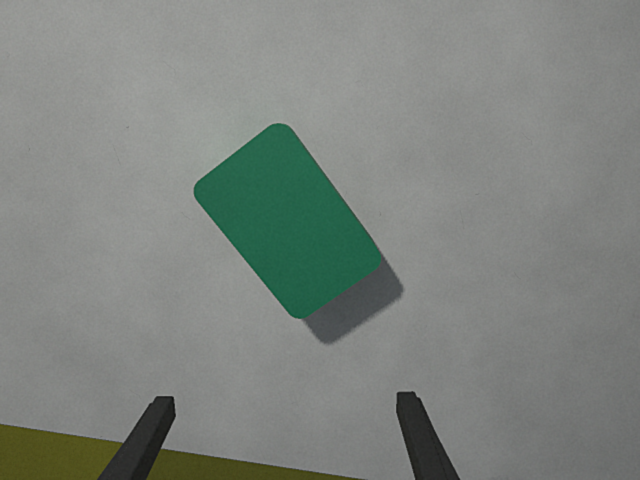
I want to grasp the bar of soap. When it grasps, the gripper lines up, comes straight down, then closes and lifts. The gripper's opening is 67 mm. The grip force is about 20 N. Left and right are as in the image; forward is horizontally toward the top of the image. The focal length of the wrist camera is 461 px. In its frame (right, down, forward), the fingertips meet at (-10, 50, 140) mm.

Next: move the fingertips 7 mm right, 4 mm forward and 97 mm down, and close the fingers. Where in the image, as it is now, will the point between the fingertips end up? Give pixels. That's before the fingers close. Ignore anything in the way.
(312, 283)

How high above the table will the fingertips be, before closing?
10 mm

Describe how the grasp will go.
It slips out as the fingers close.

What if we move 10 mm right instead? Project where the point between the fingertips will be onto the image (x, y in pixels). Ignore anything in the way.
(318, 403)

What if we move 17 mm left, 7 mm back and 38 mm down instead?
(249, 363)

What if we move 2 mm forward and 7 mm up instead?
(284, 410)
